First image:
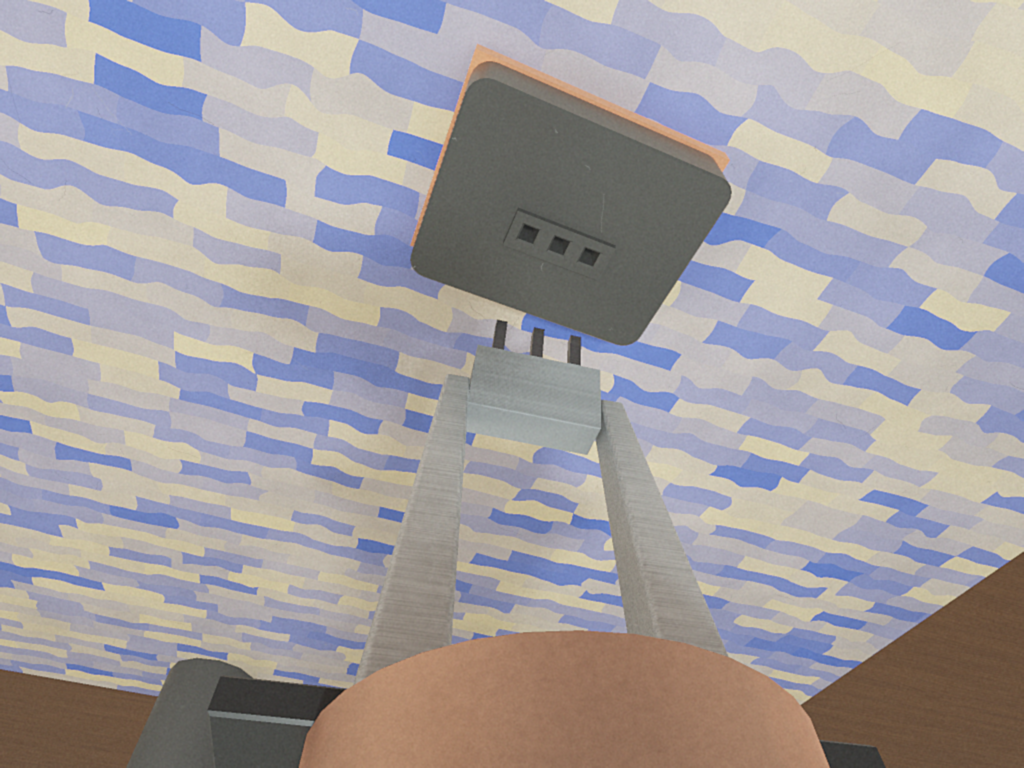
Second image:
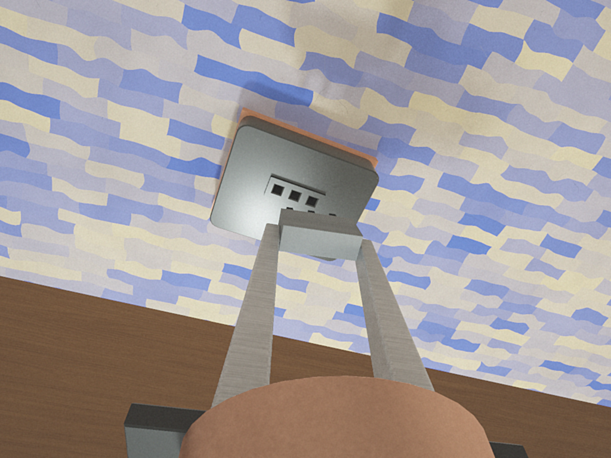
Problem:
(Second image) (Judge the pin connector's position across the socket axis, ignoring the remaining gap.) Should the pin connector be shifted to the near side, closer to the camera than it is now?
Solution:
No
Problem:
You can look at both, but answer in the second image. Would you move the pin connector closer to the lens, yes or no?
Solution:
No
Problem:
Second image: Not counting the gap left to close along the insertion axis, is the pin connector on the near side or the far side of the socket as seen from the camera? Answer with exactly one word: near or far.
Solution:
near
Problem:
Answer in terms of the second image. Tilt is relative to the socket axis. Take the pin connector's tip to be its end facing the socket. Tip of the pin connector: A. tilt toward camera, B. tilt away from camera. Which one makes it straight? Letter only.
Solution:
A
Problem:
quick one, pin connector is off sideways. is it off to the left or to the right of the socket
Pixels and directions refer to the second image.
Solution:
to the right
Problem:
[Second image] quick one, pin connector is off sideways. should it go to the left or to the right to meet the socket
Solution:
to the left
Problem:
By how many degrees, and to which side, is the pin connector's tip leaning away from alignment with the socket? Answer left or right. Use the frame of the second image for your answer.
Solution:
4 degrees, left
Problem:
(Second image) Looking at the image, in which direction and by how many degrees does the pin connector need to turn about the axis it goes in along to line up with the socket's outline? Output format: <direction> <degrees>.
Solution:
clockwise 10
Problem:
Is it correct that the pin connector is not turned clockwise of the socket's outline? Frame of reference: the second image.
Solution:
Yes
